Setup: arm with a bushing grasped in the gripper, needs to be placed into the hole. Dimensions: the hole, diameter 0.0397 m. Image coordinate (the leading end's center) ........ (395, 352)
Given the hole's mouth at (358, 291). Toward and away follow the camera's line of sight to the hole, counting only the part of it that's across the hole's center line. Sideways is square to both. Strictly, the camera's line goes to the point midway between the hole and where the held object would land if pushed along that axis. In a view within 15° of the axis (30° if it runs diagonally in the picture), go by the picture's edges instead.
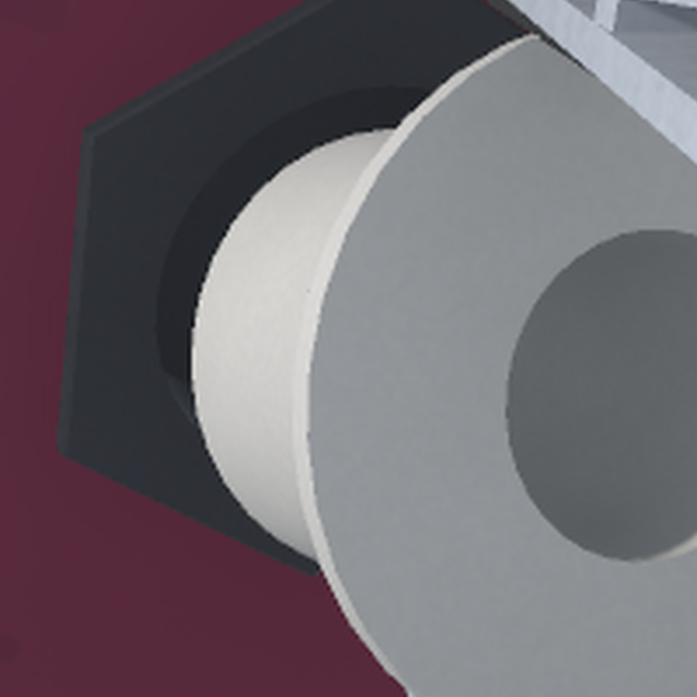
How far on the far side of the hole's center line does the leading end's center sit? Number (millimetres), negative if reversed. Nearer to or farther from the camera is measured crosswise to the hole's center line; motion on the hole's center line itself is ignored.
-1.6
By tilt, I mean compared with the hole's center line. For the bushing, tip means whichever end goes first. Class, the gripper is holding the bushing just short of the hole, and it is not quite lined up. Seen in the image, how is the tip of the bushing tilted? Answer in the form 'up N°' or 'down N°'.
down 17°
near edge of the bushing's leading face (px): (234, 222)
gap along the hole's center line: 12.5 mm
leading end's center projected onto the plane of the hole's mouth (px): (334, 295)
